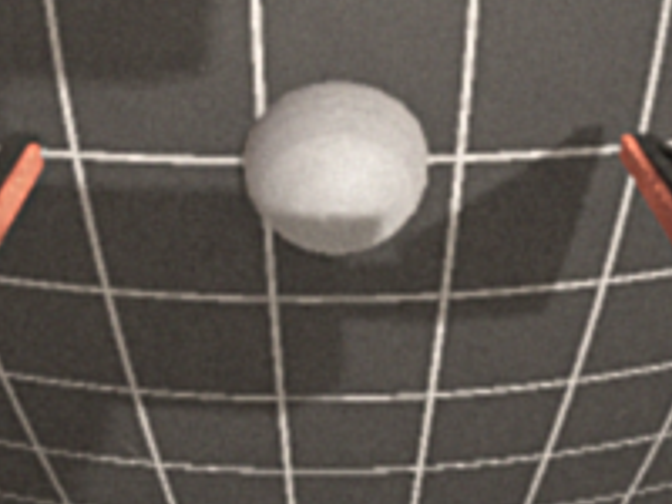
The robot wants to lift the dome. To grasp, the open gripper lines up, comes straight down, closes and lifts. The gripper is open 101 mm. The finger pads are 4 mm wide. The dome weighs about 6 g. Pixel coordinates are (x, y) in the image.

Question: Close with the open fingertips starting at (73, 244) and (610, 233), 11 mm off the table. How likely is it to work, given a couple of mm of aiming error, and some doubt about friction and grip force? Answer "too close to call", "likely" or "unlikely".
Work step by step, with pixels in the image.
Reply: Way in: clear.
The fingers overlap it by 2 mm from their tips.
They only catch its edge, so the first finger pushes it aside.
Answer: unlikely
